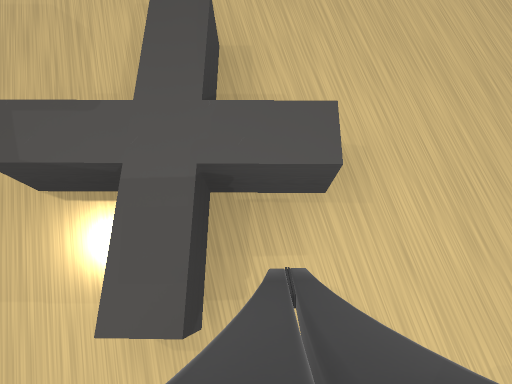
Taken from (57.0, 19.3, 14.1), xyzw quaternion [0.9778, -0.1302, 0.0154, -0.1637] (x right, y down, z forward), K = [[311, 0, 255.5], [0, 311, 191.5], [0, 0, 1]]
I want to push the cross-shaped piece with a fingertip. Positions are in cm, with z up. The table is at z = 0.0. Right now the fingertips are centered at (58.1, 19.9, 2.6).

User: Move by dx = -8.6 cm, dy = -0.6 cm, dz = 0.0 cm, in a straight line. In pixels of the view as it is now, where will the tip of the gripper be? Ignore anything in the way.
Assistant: (44, 361)

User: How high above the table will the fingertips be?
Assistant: 2.6 cm

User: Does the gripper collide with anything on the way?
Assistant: Yes.

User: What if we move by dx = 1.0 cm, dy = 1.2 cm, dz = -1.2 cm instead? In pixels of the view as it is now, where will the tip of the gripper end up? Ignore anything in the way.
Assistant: (299, 238)

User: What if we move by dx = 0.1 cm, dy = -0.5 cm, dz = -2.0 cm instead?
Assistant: (287, 287)

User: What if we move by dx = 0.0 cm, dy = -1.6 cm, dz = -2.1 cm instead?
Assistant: (294, 316)
